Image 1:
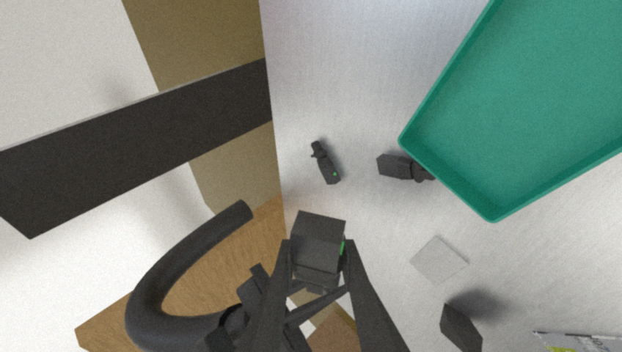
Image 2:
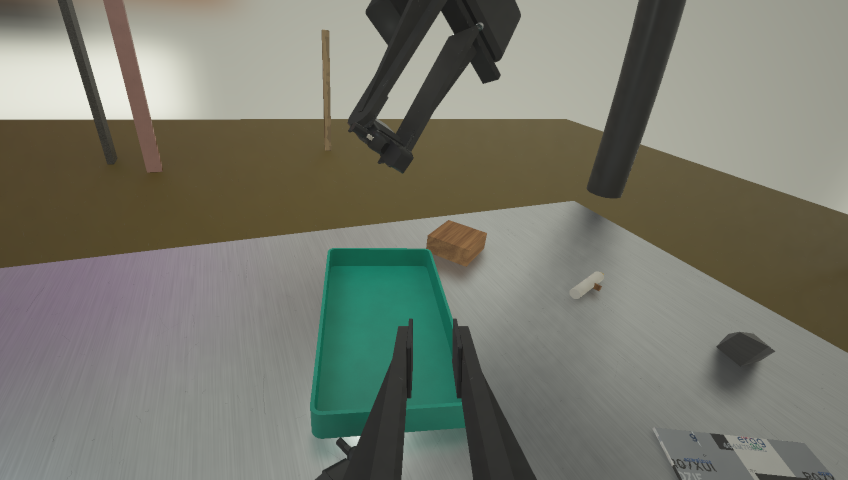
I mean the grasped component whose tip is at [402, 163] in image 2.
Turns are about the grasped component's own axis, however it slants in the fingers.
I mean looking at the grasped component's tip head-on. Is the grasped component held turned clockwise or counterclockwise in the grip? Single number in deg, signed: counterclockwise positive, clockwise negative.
+15

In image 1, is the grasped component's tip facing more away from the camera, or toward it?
Away

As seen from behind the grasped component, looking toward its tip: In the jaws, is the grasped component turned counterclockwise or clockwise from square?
Clockwise

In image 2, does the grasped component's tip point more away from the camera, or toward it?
Toward
